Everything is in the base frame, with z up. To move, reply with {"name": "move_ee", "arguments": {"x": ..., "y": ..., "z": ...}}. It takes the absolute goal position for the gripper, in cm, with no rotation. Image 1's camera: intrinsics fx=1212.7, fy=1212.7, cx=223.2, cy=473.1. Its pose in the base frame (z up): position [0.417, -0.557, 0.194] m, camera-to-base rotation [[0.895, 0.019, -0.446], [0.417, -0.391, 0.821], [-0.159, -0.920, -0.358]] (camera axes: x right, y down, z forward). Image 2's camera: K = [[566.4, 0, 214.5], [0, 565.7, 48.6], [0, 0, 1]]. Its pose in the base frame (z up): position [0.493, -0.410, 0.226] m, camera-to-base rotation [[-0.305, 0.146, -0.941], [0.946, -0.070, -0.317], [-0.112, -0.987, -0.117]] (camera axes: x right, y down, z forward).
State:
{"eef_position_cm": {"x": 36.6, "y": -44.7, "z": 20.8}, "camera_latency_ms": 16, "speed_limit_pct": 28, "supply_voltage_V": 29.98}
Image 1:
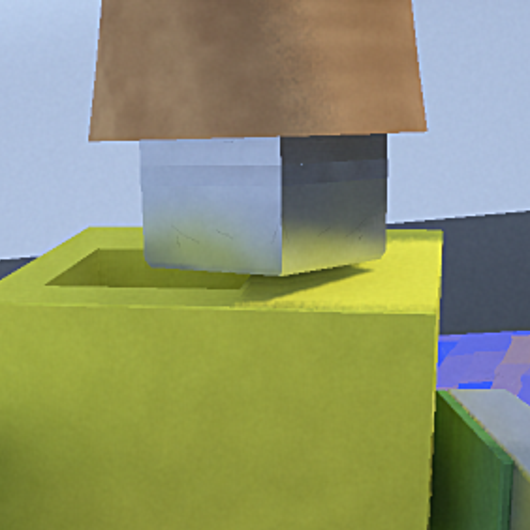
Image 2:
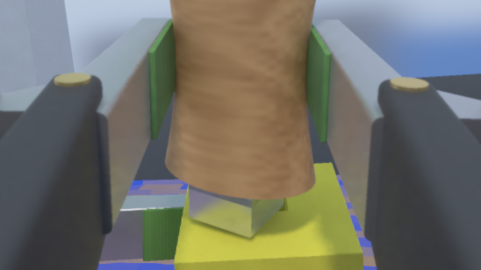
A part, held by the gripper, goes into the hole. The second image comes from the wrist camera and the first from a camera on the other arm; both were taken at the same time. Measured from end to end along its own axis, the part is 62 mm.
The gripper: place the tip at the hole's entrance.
{"name": "move_ee", "arguments": {"x": 35.5, "y": -44.7, "z": 20.8}}
